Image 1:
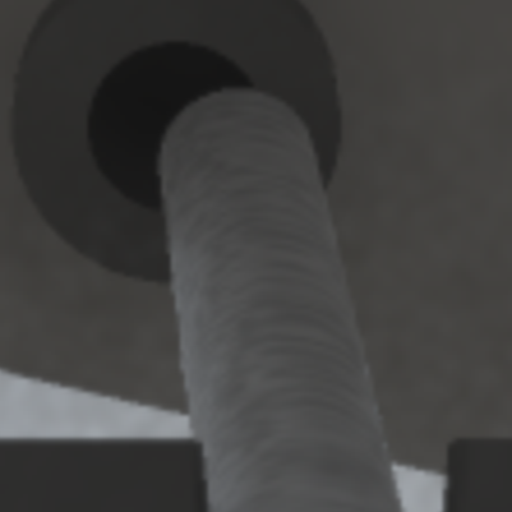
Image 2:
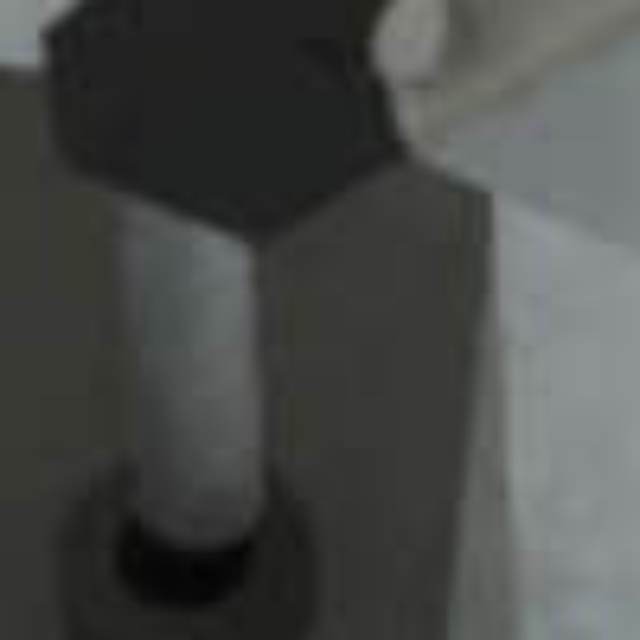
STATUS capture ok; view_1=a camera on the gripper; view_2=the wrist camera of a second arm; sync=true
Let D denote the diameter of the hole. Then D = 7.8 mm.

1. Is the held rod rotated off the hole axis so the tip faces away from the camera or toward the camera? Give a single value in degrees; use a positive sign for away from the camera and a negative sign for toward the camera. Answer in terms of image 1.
-4

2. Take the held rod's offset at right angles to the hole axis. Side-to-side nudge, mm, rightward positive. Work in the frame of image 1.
-2.6 mm

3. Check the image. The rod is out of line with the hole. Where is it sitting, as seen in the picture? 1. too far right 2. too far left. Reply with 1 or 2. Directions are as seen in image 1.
1

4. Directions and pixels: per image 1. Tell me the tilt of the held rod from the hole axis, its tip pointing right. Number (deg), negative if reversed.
-3

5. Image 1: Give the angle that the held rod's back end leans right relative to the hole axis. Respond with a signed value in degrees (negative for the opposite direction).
3

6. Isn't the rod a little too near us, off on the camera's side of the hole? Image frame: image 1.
No
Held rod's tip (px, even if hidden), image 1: (236, 158)
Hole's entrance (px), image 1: (176, 128)
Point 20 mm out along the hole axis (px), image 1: (174, 277)
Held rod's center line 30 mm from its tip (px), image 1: (290, 455)
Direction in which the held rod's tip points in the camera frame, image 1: [-0.08, -0.43, 0.90]
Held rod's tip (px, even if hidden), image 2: (200, 506)
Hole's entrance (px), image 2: (184, 552)
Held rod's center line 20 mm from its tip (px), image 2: (188, 268)
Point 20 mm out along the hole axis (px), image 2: (150, 332)
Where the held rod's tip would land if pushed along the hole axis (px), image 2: (201, 510)
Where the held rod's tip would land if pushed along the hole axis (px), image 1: (235, 155)
